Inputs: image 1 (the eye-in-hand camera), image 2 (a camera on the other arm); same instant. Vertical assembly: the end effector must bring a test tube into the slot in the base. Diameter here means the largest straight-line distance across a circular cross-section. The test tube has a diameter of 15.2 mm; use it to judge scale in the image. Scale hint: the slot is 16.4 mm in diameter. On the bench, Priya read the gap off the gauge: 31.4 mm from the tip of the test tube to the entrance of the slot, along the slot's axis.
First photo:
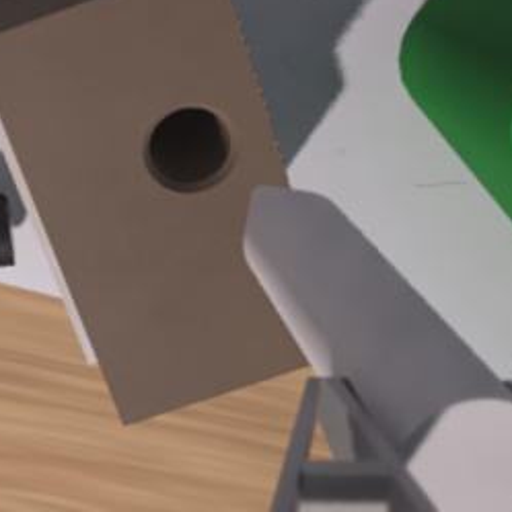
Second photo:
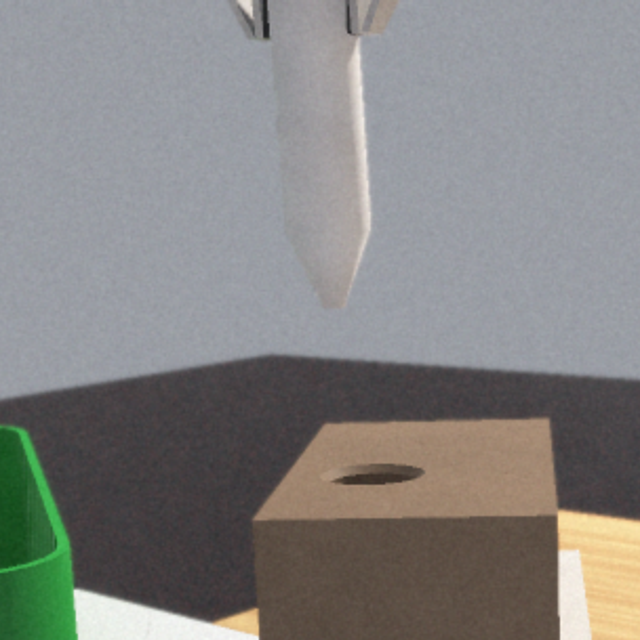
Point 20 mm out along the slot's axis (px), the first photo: x=218, y=194
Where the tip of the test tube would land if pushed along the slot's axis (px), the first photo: x=212, y=123
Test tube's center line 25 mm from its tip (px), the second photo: x=323, y=165
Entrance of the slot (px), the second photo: x=372, y=474

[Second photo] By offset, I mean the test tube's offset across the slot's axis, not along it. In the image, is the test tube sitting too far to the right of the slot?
No

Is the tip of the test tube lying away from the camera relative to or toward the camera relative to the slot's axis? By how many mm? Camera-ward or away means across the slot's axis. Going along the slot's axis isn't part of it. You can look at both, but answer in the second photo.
Toward, 3 mm
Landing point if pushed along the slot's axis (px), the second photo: x=341, y=478
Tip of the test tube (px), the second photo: x=333, y=307
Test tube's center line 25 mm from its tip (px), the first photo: x=328, y=282
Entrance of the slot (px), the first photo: x=191, y=148

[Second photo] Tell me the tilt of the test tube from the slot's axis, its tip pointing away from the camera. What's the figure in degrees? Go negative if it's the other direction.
-0.2
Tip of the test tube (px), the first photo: x=262, y=196
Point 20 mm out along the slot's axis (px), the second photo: x=368, y=367
